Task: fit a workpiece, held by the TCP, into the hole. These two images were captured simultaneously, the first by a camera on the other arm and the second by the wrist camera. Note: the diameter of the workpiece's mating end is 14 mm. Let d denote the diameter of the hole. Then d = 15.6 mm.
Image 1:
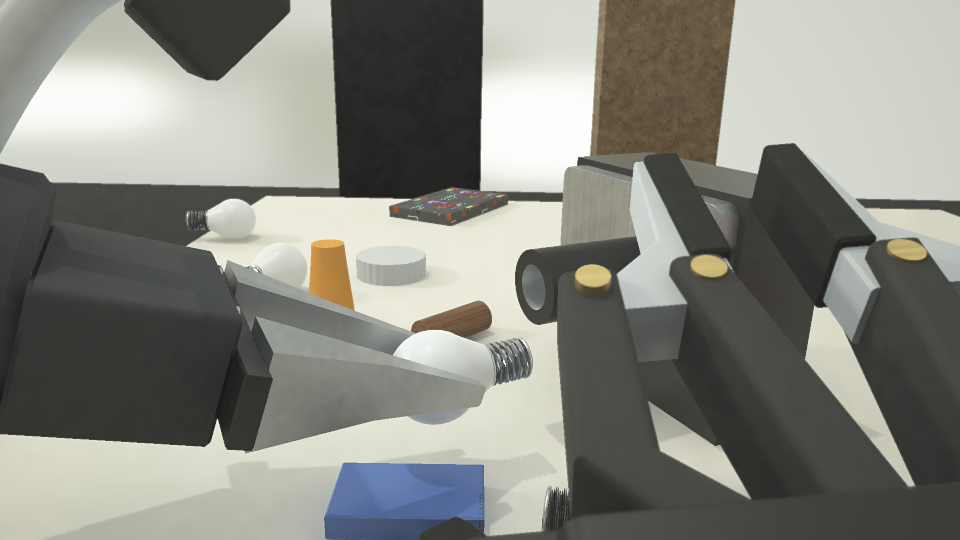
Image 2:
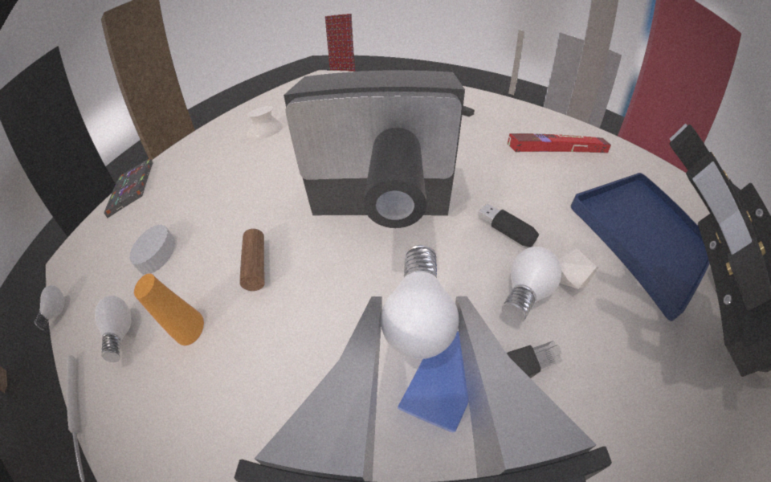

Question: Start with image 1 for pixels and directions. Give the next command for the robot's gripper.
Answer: Tilt the workpiece's back end 3.1 degrees toward the camera, pivoting on its leading end. Move the workpiece 22 mm up in the image and 2 mm away from the camera. Then slide it straight in.
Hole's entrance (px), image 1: [533, 287]
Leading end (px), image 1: [524, 357]
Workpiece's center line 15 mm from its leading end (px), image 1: [482, 366]
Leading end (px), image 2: [420, 254]
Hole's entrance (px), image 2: [395, 205]
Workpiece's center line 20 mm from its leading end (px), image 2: [420, 294]
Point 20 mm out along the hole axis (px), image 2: [393, 242]
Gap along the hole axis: 9 mm
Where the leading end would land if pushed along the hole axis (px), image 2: [419, 238]
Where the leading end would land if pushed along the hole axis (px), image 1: [548, 352]
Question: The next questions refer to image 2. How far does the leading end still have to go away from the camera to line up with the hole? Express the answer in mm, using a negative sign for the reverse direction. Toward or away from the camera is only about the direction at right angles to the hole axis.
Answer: -20
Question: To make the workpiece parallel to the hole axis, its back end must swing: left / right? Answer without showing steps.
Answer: Right
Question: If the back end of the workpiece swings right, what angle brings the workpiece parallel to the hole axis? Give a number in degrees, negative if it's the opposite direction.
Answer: 2.5
